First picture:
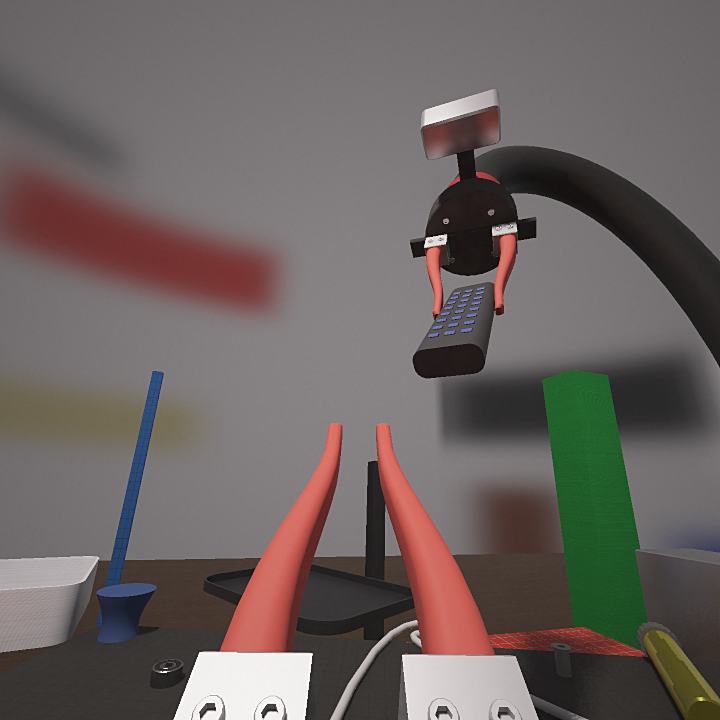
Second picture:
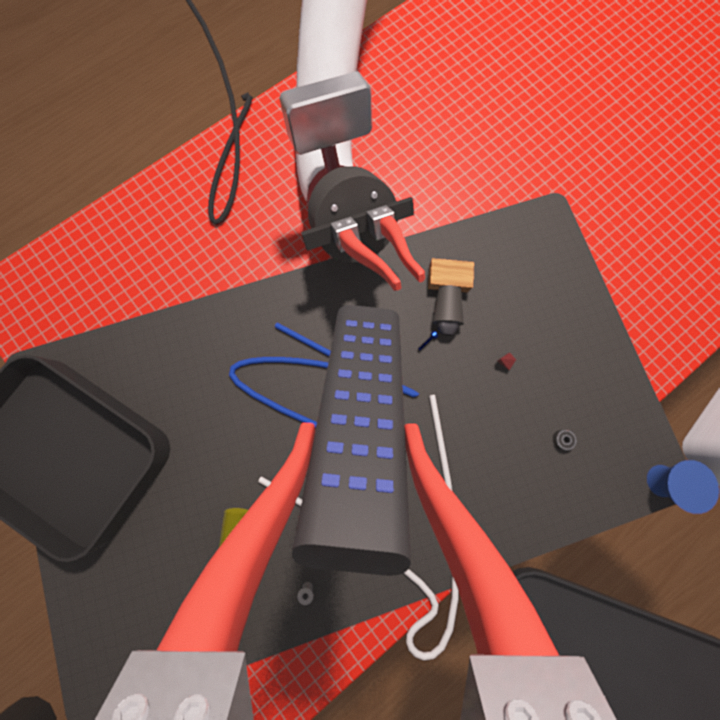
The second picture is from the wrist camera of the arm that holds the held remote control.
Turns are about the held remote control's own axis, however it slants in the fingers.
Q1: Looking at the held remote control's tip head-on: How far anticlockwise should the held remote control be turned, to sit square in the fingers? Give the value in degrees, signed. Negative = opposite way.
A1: -5
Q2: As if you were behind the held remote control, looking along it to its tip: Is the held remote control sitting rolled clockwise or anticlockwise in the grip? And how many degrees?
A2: clockwise, 5°
